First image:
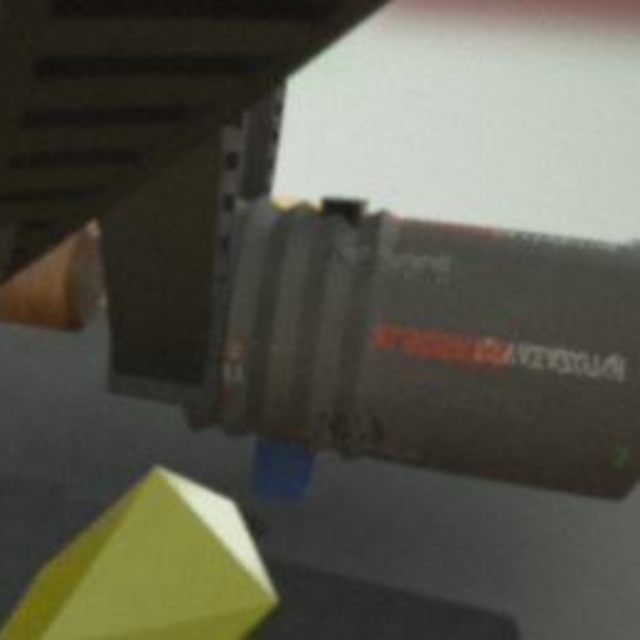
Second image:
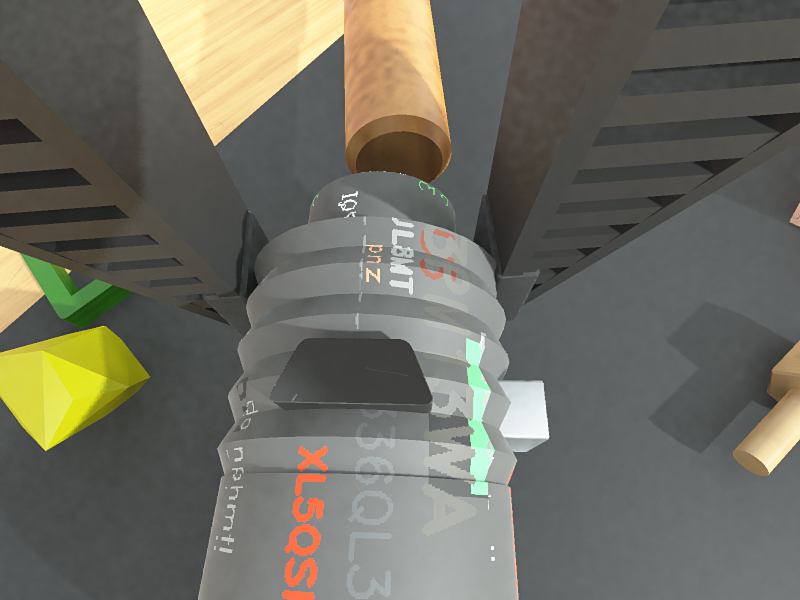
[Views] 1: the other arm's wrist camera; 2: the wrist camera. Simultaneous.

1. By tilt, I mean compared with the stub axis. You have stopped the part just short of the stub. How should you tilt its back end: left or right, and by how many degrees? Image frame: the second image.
Right, 5°
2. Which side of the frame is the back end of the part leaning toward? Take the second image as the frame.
Left
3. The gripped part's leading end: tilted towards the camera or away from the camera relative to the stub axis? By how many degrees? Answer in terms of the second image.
0°
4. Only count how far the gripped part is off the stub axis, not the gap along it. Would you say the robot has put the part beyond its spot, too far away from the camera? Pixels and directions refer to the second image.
Yes
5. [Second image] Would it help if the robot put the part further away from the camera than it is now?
No
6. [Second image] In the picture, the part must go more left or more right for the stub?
More right
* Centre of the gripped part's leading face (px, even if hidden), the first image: (142, 302)
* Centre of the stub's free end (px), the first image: (92, 281)
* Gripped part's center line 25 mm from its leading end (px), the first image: (269, 320)
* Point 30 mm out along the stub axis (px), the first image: (240, 300)
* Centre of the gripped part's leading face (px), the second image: (383, 220)
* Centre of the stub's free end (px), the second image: (399, 164)
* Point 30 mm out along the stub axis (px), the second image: (410, 299)
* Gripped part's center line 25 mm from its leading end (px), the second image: (376, 341)
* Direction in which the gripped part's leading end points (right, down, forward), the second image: [0.03, -0.90, 0.43]
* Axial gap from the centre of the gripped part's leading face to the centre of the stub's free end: 12 mm
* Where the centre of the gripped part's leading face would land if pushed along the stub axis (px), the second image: (380, 173)
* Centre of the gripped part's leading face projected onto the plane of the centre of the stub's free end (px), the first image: (84, 294)
